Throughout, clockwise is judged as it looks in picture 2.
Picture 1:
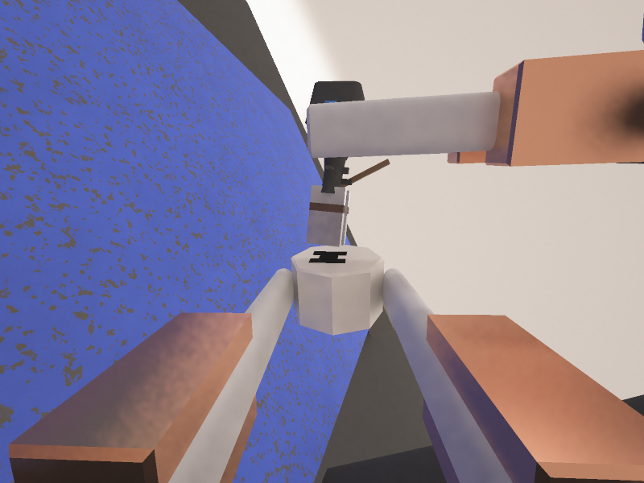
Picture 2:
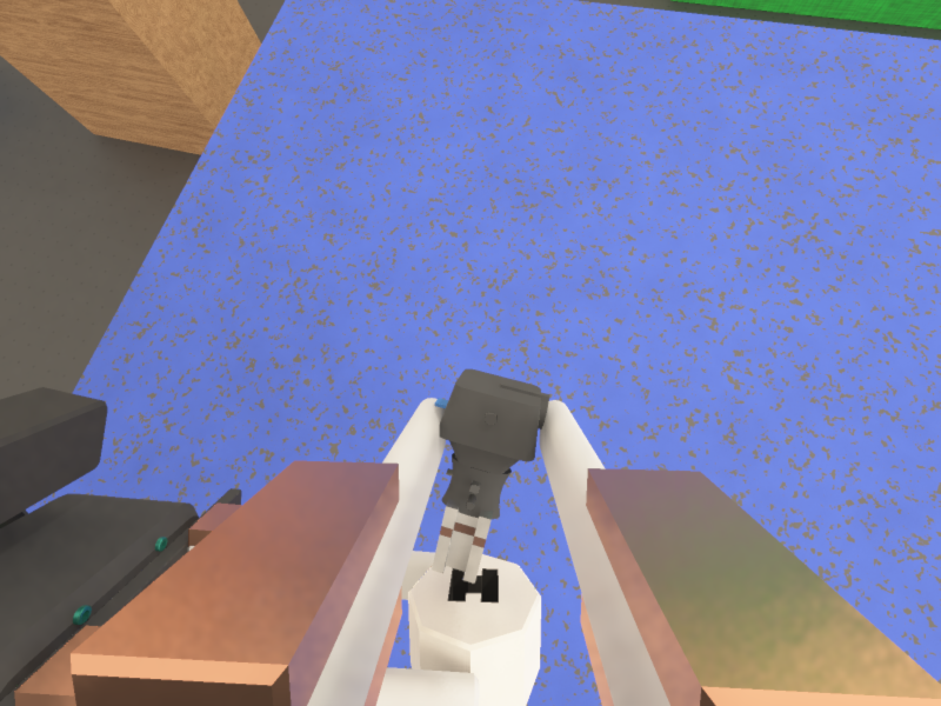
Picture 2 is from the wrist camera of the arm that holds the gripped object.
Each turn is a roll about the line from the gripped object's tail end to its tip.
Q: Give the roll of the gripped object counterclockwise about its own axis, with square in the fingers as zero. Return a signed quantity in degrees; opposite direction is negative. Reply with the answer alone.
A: -7

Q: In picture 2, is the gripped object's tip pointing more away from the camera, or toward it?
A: Away
